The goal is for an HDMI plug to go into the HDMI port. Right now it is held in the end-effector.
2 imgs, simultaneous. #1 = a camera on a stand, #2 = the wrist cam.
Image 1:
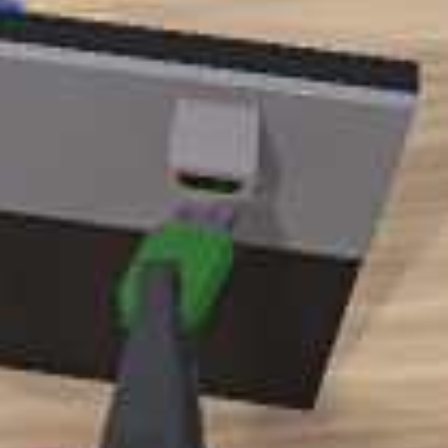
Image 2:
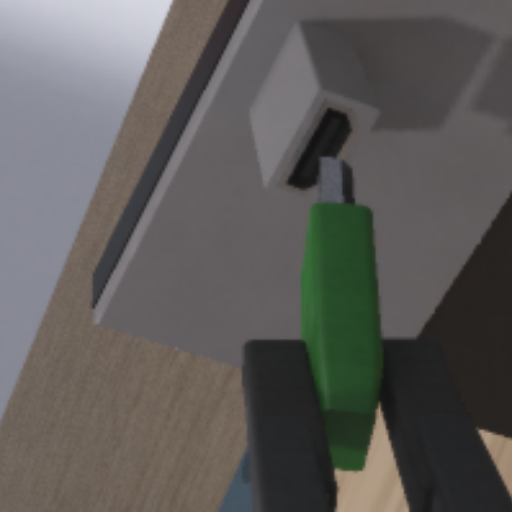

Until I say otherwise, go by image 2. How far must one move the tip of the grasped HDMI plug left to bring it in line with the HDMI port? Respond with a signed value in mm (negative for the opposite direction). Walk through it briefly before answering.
Tip at (332, 188), HDMI port at (321, 151)
Gap along the axis ≈ 8.7 mm
Pushed straight in, it lands at (321, 151)
Its miss has a component of 0.1 px left
Scale that way ≈ 6.77 px/mm
Offset = 0.1 / 6.77 = 0.0 mm
Final answer: 0.0
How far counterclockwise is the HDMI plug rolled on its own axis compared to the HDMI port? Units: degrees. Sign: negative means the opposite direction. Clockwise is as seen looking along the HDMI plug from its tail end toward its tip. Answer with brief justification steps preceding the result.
Across its tip, its midline runs from (316, 186) to (348, 189)
Matched to the HDMI port, that would run from (318, 183) to (347, 193)
So it's rolled about 23° counterclockwise
Final answer: 23
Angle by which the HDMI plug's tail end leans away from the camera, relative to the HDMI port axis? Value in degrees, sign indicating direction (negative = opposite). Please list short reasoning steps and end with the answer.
If it were straight, the HDMI plug would be seen about 39° from end-on
It's seen about 53° from end-on
Its tail end leans 53 - 39 = 14° away from the camera, so its tip points toward the camera
Final answer: 14
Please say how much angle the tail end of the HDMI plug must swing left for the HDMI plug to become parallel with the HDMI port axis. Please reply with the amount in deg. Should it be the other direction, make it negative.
-12
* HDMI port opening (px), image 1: (210, 183)
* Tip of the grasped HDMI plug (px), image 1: (208, 212)
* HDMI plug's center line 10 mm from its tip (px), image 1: (192, 242)
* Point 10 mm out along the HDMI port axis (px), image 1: (208, 217)
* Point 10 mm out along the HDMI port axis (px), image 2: (334, 193)
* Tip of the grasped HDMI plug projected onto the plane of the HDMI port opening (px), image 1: (209, 183)
